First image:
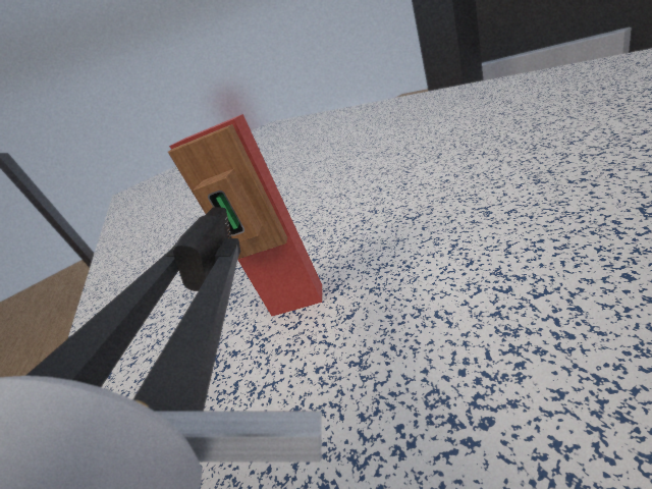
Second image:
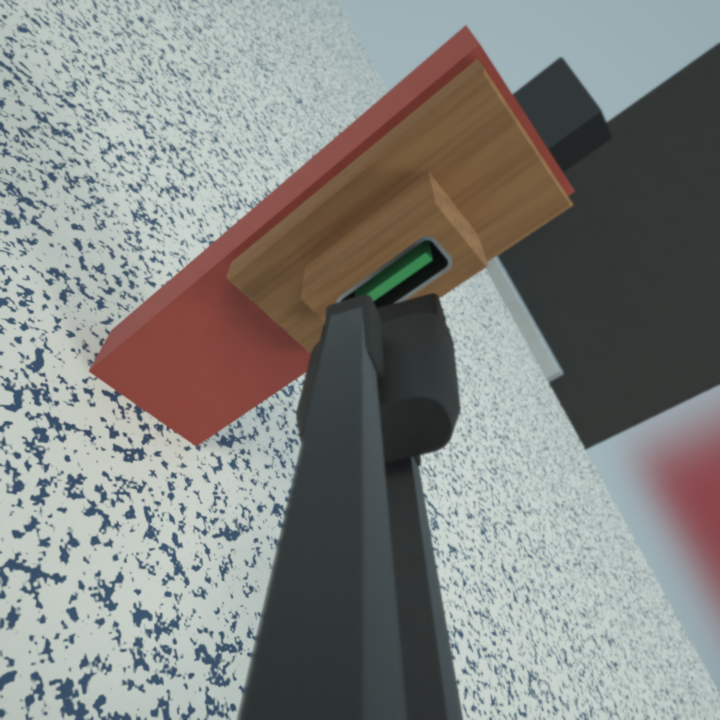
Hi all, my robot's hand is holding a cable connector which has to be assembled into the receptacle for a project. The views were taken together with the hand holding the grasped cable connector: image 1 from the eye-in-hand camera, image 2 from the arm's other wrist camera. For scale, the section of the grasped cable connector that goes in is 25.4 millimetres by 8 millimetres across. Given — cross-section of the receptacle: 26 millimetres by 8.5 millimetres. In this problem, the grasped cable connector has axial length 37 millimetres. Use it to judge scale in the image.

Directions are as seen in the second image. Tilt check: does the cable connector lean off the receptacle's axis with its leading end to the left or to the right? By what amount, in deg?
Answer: right, 4 deg

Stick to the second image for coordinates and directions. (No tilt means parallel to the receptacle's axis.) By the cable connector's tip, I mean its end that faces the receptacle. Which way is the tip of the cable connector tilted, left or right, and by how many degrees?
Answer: Right, 4 degrees

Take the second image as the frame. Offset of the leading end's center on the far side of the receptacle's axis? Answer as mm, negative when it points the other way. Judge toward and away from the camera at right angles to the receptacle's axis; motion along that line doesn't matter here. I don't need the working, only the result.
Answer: 1.8

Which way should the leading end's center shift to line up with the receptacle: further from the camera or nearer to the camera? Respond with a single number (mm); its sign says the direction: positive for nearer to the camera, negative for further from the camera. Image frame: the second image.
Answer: 1.8

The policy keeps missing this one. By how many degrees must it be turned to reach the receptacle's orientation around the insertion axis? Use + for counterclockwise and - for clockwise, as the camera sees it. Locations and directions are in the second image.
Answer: 20°

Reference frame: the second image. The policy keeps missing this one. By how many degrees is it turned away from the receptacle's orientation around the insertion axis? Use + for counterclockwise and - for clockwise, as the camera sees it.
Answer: -20°

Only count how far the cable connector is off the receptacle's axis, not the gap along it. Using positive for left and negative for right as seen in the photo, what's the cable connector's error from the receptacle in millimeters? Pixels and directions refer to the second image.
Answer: +2.5 mm

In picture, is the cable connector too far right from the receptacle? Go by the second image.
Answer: No

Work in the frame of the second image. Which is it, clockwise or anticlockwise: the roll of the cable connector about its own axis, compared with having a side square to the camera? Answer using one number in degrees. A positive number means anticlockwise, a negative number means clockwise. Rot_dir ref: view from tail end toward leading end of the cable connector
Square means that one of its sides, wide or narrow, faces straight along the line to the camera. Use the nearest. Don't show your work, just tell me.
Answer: 22

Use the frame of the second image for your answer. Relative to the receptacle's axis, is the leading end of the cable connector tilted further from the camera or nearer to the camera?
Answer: further
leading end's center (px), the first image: [223, 228]
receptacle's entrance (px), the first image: [226, 214]
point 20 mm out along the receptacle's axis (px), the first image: [215, 230]
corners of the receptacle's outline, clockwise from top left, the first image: [208, 196], [221, 190], [244, 230], [231, 235]
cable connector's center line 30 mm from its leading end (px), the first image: [197, 261]
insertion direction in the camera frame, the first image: [0.00, -0.50, 0.87]
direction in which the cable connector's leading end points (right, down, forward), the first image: [0.10, -0.53, 0.84]
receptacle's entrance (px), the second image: [392, 283]
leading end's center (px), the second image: [383, 323]
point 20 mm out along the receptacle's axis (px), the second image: [397, 335]
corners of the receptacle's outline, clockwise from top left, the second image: [336, 302], [428, 236], [451, 264], [360, 325]
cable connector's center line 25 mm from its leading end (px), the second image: [378, 393]
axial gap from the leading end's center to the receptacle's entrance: 12.7 mm
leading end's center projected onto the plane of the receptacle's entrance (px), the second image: [382, 291]
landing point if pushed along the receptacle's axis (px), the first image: [229, 218]
